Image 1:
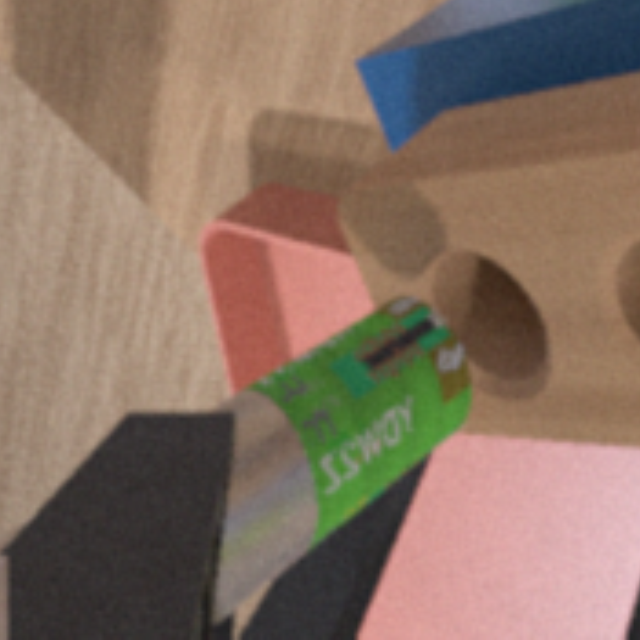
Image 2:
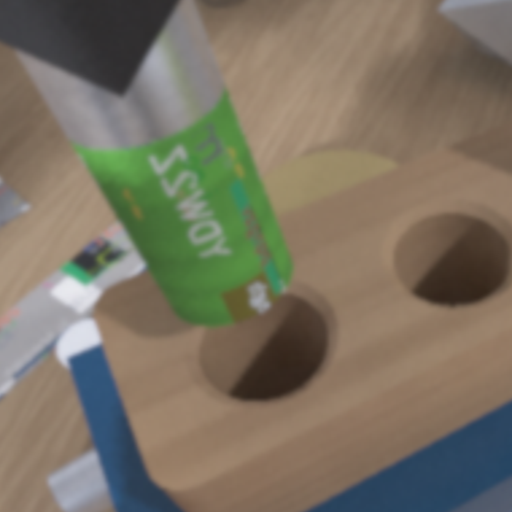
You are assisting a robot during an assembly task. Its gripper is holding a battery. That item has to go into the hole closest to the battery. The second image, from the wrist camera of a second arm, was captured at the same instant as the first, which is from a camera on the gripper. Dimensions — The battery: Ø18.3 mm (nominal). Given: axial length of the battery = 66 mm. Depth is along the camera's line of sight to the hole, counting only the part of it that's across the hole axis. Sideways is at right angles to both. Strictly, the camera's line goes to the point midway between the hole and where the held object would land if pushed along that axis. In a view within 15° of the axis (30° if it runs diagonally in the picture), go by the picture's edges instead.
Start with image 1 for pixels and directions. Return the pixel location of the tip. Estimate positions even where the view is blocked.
[423, 363]
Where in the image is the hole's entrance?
[481, 323]
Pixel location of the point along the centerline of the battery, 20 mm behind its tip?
[318, 435]
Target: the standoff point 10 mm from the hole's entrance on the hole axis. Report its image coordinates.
[444, 367]
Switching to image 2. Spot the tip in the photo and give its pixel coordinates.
[232, 281]
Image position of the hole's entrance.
[262, 338]
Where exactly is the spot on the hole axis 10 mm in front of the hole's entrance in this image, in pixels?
[247, 302]
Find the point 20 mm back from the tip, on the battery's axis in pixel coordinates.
[175, 165]
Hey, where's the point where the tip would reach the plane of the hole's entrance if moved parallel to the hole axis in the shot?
[252, 328]
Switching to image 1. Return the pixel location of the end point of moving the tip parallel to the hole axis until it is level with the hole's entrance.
[471, 307]
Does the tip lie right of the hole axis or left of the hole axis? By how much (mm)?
2.4 mm left
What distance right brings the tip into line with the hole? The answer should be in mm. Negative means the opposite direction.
2.4
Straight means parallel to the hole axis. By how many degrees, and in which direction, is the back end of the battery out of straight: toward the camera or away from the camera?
5°, toward the camera
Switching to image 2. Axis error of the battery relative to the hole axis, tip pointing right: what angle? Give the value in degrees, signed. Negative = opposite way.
2
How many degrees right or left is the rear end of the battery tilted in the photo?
2° left.
